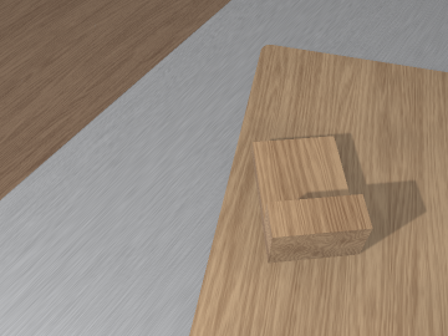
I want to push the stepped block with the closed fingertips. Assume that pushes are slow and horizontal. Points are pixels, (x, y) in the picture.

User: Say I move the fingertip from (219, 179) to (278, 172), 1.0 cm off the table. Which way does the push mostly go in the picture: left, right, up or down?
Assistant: right

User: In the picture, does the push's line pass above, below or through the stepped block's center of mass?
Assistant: Above it

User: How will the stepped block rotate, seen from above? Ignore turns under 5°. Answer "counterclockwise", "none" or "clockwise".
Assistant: clockwise
